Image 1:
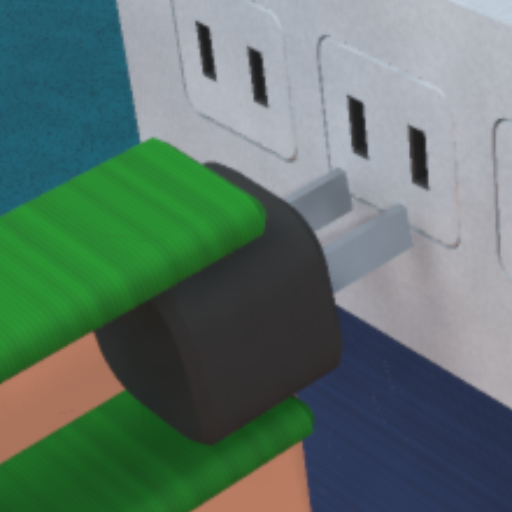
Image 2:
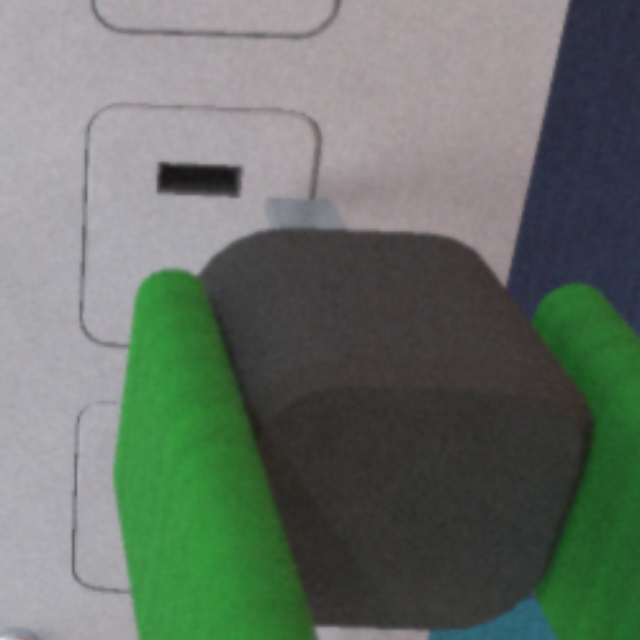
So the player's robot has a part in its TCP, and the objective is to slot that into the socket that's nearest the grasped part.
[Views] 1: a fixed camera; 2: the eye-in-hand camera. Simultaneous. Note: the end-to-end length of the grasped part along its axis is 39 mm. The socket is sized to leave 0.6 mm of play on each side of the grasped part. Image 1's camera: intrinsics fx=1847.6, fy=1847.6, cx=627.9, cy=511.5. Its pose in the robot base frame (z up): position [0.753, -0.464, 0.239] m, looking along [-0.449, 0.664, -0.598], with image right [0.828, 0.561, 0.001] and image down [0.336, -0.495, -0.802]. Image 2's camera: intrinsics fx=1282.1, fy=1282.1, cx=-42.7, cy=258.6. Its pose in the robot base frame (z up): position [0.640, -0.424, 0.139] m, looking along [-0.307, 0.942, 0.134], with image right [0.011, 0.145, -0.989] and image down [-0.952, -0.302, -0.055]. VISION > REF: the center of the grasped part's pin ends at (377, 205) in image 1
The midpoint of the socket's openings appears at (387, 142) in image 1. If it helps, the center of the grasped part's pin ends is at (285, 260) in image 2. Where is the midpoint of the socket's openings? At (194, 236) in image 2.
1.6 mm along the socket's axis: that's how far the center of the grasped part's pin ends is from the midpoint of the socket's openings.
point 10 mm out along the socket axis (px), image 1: (326, 166)
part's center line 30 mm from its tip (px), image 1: (194, 312)
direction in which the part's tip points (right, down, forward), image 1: [0.71, -0.53, 0.47]
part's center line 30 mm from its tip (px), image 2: (367, 442)
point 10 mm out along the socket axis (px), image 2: (196, 285)
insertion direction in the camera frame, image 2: [0.14, -0.49, 0.86]
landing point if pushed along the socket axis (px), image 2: (284, 252)
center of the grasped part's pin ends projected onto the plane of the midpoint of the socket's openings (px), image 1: (386, 201)
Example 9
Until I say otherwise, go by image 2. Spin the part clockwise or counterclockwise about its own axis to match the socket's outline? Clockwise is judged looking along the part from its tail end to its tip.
counterclockwise
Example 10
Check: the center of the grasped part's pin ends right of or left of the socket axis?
right
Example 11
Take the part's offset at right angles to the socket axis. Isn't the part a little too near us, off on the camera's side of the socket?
No
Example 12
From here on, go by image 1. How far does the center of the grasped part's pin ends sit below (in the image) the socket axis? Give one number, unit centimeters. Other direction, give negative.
+0.71
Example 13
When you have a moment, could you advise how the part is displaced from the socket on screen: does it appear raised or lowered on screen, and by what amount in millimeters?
Lowered, 7.1 mm
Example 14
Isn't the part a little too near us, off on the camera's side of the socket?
No
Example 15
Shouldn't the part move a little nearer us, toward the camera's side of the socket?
Yes
